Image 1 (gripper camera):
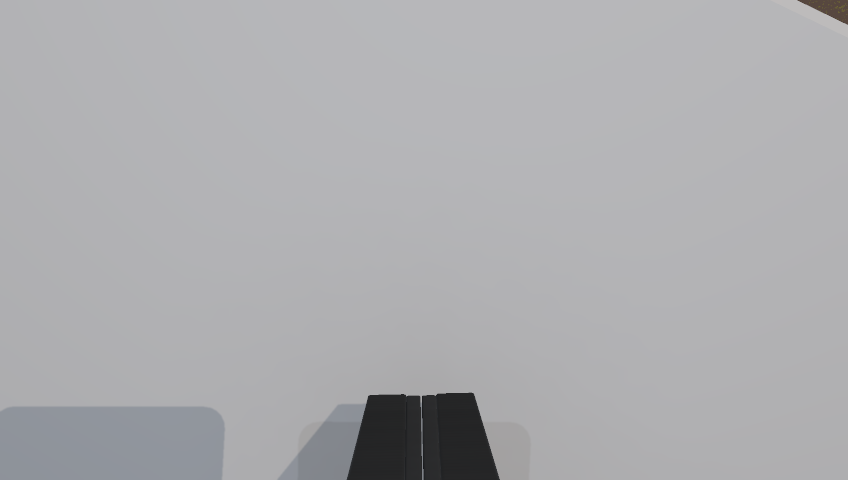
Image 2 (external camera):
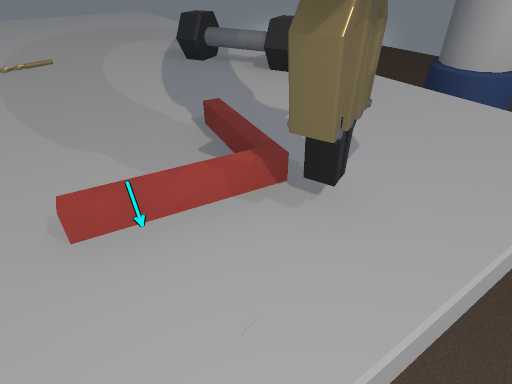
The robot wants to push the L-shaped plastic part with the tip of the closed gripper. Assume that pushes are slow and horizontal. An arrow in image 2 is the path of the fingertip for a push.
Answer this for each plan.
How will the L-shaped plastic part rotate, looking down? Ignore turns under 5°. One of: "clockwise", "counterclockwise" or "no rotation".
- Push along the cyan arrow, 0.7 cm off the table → counterclockwise
